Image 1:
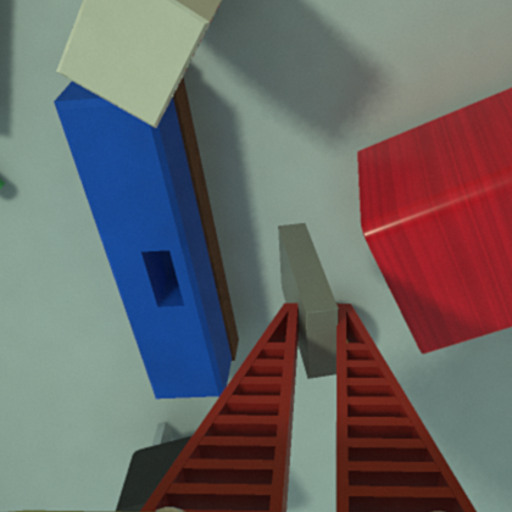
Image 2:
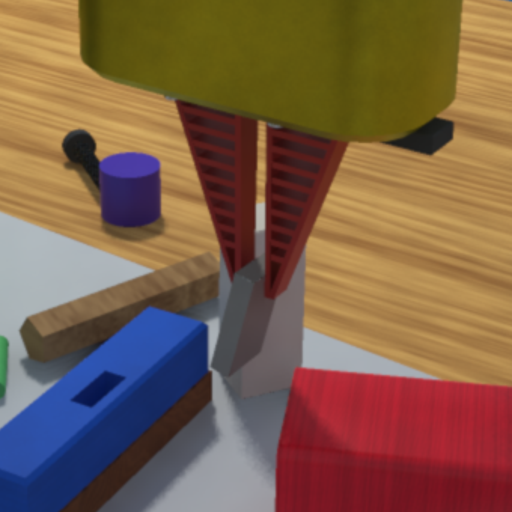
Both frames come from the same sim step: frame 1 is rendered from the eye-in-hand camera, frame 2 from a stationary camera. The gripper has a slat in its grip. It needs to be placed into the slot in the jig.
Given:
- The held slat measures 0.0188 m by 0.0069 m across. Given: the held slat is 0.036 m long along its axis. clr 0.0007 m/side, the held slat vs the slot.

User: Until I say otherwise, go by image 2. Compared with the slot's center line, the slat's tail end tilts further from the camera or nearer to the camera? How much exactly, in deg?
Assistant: nearer, 7°
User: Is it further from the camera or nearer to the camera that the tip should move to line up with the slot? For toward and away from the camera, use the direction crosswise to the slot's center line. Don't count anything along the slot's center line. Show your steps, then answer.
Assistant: Image 2: tip at [235, 360], slot at [98, 388]
Image 1: tip at [292, 255], slot at [163, 279]
Let g be the gap along the axis, d the offset away from image 2's camera, and s the offset to the right in image 2
s ≈ 43.2 mm
In image 2 it looks 6.9 mm out along the axis: 0.84 g + 0.54 d - 0.03 s = 6.9
In image 1 it looks 28.7 mm across the axis (right is positive): -0.86 d + 0.51 s = 28.7
Solving: g = 14.7 mm, d = -7.8 mm
=> further
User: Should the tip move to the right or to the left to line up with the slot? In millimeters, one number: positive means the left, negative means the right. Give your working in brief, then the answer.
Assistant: Tip at [235, 360], slot at [98, 388]
Gap along the axis ≈ 14.8 mm
Pushed straight in, it lands at [234, 400]
Its miss has a component of 136.3 px to the right
Scale that way ≈ 3.16 px/mm
Offset = 136.3 / 3.16 = 43.1 mm
=> 43.1
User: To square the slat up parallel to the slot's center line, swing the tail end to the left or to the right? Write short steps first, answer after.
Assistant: Tip at [235, 360]
30 mm back along its center line: [256, 283]
If it were straight, that would be at [236, 275]
The difference has a component of 19.7 px to the right
At about 3.3 px/mm, that's 19.7 / 3.3 = 6.0 mm
Its tail end leans asin(6.0 / 30) = 12° that way, so its tip points to the left
=> left
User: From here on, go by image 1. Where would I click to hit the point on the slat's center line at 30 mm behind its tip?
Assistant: [316, 327]
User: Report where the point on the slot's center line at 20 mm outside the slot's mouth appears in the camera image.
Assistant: [148, 323]
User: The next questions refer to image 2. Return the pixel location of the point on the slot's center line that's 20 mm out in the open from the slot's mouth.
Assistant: [96, 334]
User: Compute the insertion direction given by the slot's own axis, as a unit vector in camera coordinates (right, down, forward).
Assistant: [-0.01, 0.90, 0.43]
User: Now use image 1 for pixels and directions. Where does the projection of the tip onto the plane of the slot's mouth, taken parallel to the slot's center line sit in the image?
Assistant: [295, 225]
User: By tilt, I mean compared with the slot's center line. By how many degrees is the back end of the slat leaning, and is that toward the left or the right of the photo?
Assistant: 12°, toward the right.
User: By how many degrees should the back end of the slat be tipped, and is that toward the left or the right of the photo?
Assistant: 12°, toward the left.
